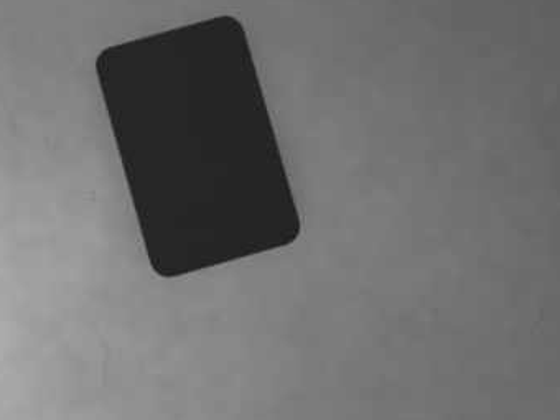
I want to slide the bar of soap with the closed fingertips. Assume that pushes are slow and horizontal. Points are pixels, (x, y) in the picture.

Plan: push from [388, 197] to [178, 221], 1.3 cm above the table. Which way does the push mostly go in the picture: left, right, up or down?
left

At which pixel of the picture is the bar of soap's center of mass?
[194, 147]

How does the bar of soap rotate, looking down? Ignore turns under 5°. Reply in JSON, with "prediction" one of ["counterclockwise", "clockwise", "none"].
{"prediction": "clockwise"}
